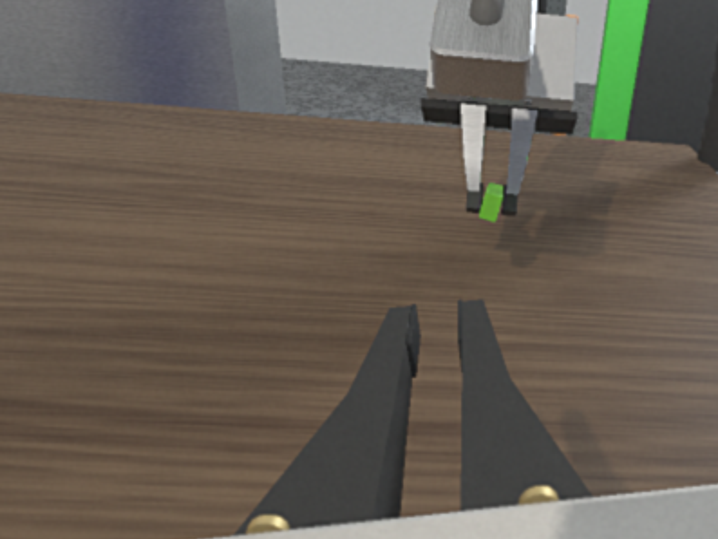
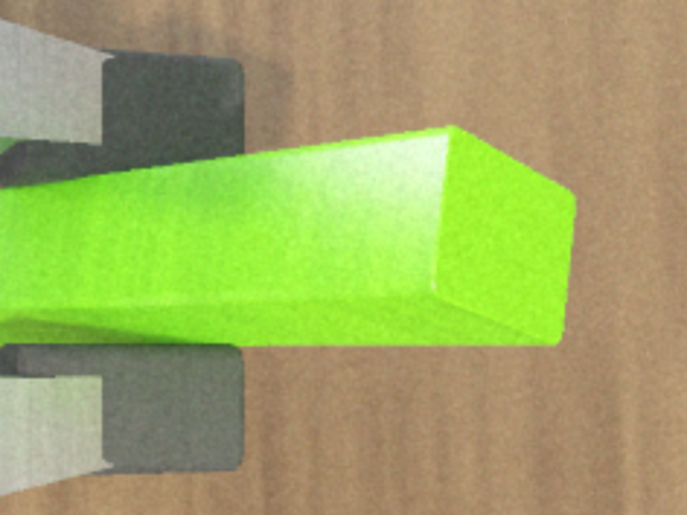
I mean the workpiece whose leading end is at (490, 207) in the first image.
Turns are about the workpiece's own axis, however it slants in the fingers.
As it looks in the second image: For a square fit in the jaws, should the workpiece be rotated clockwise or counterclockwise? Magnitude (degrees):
Counterclockwise, 11 degrees

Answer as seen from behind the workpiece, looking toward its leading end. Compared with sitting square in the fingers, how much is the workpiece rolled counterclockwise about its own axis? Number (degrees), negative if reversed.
11

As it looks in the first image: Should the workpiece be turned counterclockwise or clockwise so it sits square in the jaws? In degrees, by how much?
Counterclockwise, 11 degrees
